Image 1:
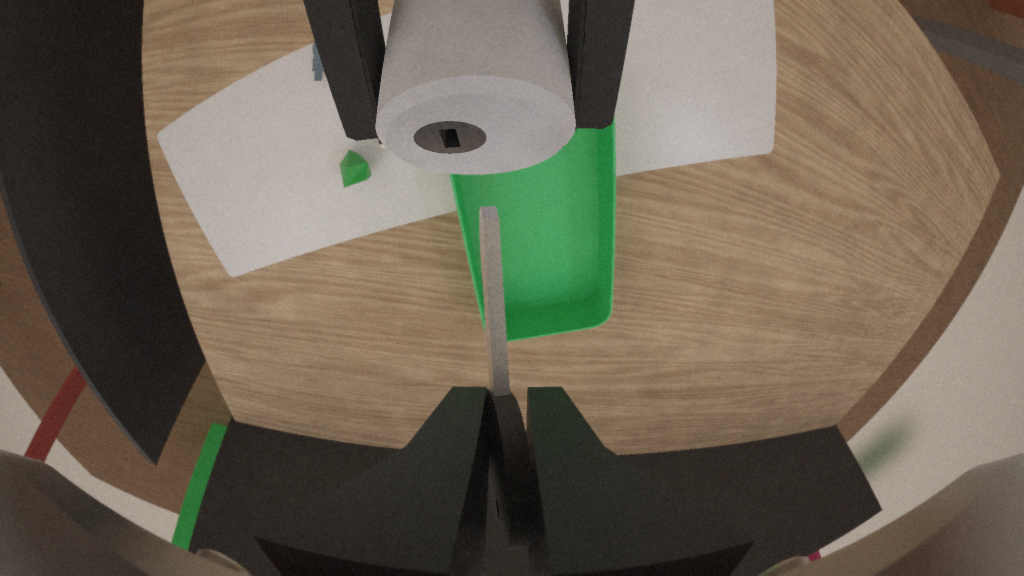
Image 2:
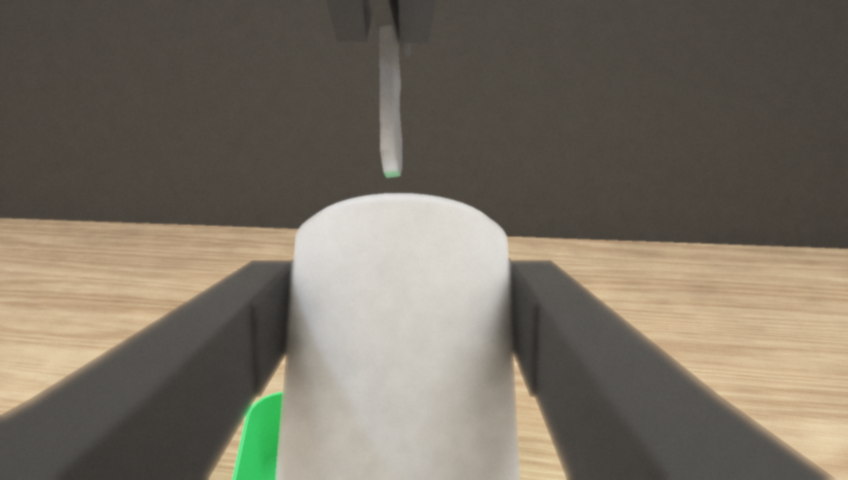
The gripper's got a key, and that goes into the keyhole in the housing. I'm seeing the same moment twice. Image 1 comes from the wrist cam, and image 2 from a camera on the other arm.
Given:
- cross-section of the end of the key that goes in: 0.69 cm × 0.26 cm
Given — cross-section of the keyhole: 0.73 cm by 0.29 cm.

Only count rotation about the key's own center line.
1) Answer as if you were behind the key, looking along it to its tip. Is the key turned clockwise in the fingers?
yes
